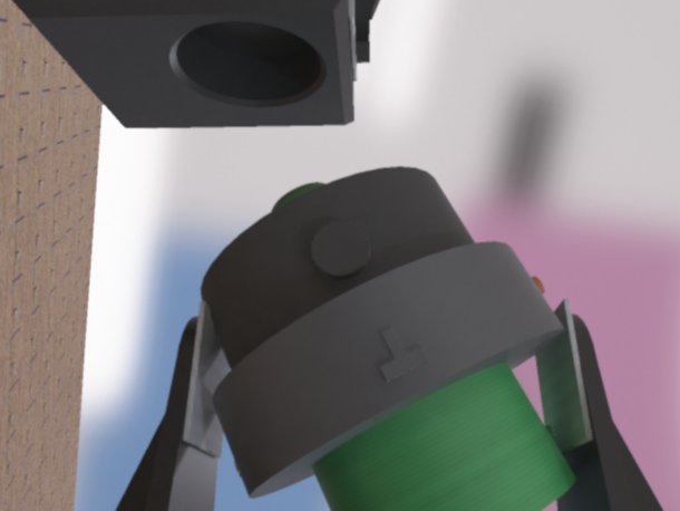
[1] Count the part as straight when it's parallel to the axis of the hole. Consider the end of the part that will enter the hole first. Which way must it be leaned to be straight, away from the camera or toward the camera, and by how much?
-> Toward the camera, 11°
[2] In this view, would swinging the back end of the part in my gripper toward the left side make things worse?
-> No
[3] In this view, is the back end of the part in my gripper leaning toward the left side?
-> No
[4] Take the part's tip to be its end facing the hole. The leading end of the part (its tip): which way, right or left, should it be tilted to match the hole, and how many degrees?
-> Right, 25°
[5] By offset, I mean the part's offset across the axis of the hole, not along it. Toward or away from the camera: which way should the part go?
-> Toward the camera
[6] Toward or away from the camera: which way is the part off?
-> Away from the camera
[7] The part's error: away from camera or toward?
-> Away from the camera.
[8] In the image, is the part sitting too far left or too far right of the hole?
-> Right
